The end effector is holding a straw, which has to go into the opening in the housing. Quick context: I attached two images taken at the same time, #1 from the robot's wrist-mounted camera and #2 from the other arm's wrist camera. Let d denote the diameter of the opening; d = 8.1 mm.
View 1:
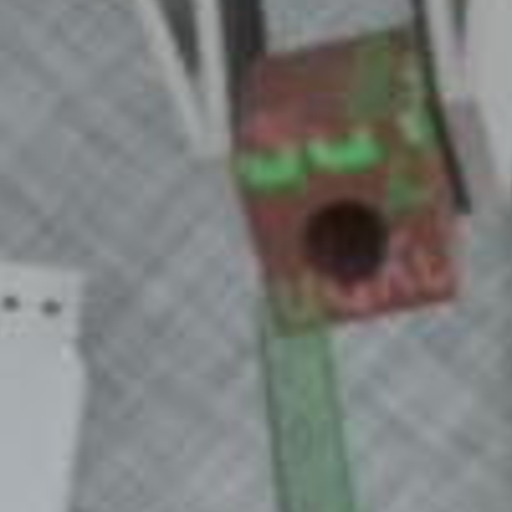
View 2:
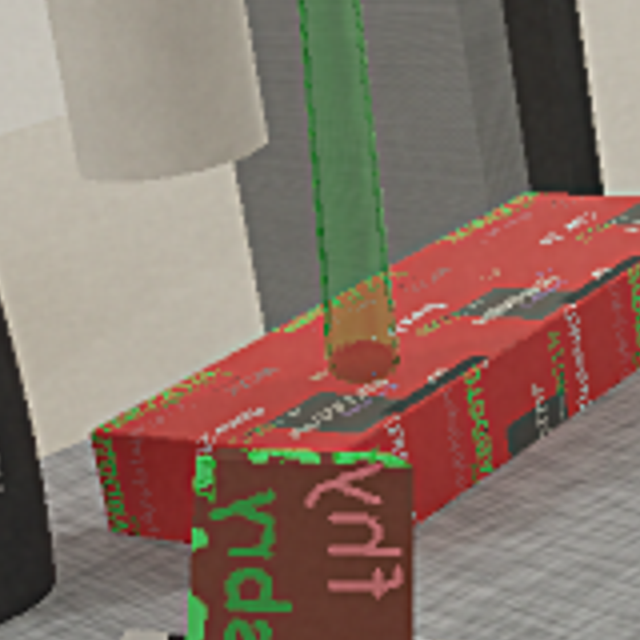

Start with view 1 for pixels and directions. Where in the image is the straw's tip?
(289, 312)
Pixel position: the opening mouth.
(346, 243)
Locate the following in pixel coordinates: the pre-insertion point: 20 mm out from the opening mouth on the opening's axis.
(337, 330)
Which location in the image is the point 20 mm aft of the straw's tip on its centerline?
(309, 453)
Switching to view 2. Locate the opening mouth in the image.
(303, 487)
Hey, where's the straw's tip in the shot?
(363, 362)
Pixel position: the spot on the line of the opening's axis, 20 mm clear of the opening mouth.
(308, 268)
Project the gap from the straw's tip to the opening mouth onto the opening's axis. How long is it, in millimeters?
12 mm
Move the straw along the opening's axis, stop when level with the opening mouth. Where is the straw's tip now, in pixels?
(361, 492)
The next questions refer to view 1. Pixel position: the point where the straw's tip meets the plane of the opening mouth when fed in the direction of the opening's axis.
(296, 262)
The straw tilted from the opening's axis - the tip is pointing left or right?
Left
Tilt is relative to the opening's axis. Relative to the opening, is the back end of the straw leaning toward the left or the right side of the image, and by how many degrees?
Toward the right side, 8.9 degrees
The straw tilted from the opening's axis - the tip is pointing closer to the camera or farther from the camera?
Closer
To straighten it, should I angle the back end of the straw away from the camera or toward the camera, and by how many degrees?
Toward the camera, 11.0 degrees
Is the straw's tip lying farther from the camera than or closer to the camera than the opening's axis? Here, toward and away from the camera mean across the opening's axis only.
Farther
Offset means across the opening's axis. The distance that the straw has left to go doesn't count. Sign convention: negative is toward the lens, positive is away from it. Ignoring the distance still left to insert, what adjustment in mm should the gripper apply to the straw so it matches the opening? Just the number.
-2
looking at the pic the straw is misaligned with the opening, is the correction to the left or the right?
to the right
